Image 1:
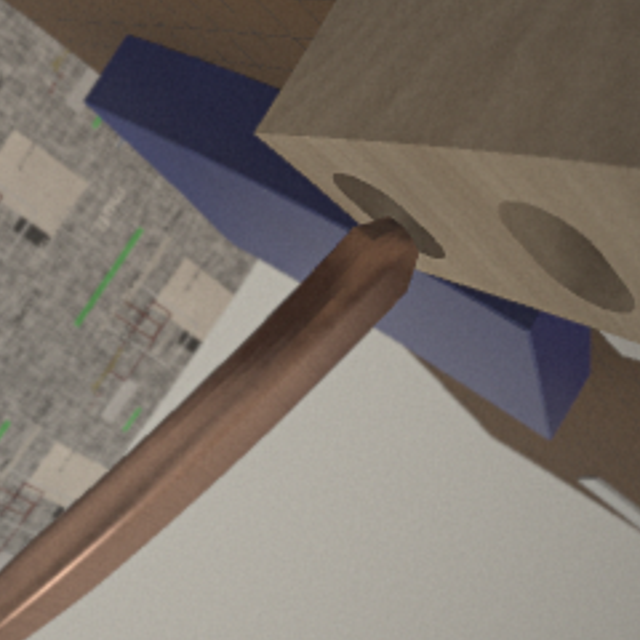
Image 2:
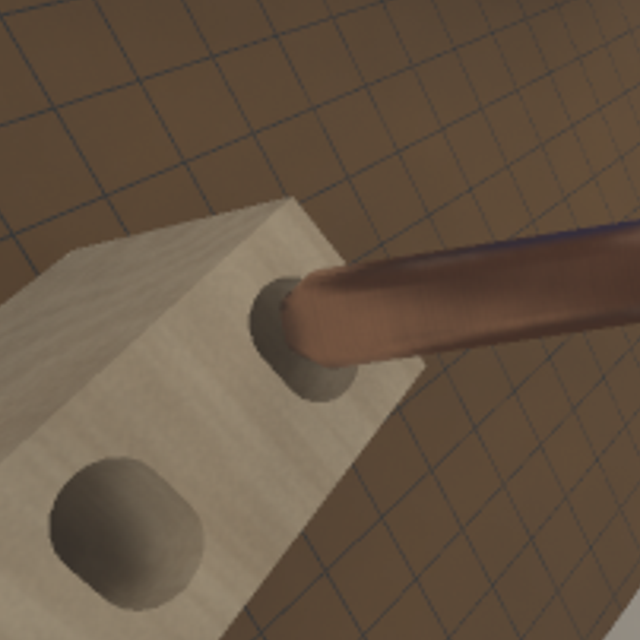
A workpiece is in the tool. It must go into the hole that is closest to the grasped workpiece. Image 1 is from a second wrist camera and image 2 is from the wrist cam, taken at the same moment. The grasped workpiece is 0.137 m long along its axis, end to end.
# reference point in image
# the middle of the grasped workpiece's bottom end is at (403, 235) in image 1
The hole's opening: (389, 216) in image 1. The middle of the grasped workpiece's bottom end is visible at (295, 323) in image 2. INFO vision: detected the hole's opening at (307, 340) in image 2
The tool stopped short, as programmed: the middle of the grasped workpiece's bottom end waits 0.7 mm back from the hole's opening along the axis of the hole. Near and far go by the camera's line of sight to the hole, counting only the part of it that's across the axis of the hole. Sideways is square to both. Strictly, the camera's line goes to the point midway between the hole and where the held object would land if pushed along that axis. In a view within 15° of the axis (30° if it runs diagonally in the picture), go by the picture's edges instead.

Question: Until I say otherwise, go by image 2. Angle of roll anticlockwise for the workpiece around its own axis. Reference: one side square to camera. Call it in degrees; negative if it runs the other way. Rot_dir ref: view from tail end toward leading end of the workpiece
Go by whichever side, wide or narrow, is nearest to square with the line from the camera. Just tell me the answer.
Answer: 7
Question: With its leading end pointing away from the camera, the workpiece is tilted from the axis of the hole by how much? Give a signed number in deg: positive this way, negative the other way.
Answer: -11
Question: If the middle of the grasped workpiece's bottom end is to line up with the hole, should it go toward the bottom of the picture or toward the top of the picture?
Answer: down
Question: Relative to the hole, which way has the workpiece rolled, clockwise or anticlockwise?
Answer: clockwise
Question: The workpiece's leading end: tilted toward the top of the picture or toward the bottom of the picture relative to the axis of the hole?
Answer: up
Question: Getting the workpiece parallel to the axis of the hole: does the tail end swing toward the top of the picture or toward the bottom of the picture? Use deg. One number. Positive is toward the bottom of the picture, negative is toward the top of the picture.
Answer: -3
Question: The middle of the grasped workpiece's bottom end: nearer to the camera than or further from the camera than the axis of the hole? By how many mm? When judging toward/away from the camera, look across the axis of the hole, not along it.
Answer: nearer, 1.8 mm
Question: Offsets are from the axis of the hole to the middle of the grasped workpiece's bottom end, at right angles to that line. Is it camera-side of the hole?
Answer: Yes.
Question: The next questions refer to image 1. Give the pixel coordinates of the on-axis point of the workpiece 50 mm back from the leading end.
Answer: (95, 537)
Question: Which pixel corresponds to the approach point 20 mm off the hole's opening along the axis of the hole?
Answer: (294, 365)
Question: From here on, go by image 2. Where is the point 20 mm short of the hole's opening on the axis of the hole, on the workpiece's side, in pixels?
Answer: (443, 312)
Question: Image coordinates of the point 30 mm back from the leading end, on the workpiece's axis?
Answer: (537, 286)
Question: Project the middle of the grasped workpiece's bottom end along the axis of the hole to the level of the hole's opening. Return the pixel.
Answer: (290, 324)
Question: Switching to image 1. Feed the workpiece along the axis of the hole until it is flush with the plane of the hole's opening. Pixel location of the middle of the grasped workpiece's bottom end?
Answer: (406, 231)
